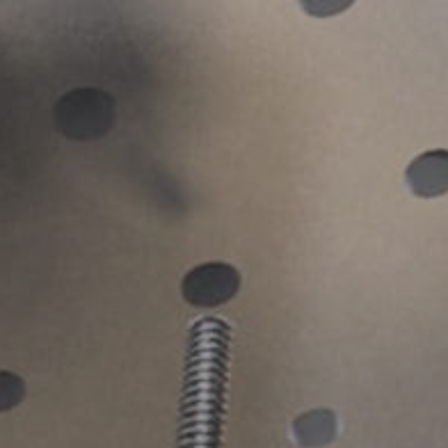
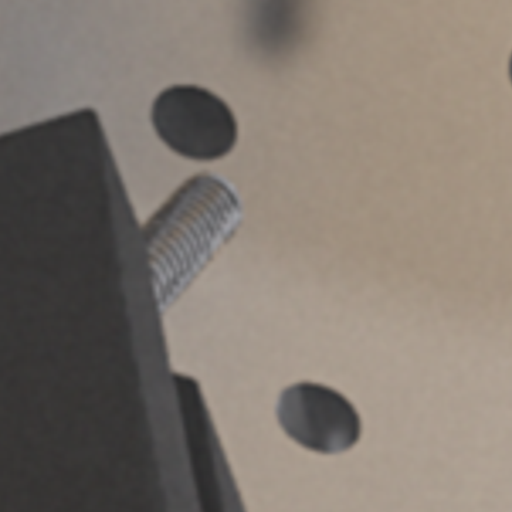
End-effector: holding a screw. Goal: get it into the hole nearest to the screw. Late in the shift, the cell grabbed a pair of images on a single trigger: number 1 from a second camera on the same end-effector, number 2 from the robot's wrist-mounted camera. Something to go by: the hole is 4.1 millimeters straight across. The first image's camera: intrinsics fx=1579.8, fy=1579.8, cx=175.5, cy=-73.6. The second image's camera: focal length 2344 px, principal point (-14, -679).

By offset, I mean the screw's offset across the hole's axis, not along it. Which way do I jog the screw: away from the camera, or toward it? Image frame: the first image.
away

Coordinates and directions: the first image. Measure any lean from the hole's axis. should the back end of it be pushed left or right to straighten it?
right

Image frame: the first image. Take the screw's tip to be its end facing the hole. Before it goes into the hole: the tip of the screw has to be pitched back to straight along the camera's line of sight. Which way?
Away from the lens

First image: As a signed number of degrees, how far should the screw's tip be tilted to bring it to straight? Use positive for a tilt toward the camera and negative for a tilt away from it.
-5°
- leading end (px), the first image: (211, 327)
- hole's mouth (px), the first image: (210, 285)
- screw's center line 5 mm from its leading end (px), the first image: (204, 396)
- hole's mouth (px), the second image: (194, 122)
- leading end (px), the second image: (212, 204)
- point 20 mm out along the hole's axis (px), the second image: (58, 448)
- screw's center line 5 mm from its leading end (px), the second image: (169, 249)
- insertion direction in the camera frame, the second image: [0.34, -0.32, 0.88]
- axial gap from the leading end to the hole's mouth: 5.9 mm
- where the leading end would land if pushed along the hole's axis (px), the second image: (245, 118)
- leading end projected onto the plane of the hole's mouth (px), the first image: (195, 260)

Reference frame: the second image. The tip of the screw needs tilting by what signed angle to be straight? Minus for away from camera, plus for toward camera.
+14°
